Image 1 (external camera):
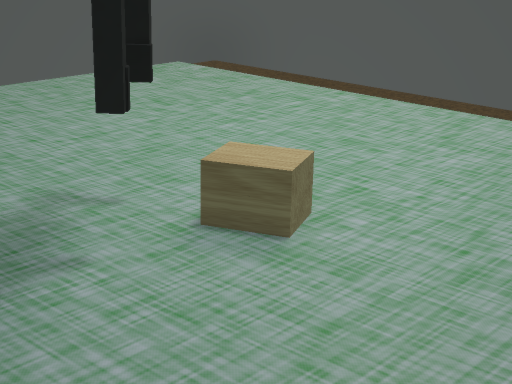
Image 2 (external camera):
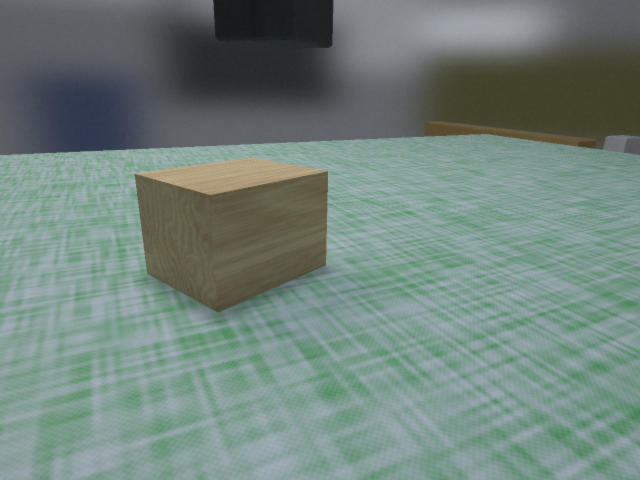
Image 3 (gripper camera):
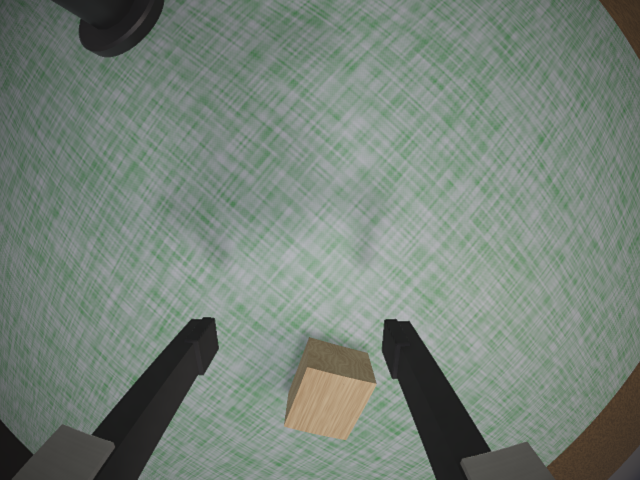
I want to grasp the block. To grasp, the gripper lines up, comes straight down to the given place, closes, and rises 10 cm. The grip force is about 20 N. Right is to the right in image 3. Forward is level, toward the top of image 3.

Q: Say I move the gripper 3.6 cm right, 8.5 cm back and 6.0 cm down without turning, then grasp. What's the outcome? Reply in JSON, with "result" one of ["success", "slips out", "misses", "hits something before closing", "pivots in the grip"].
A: {"result": "hits something before closing"}

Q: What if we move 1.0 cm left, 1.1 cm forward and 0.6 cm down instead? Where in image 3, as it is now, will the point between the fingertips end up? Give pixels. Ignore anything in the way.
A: (278, 312)

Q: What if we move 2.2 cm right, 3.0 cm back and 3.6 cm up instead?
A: (344, 429)
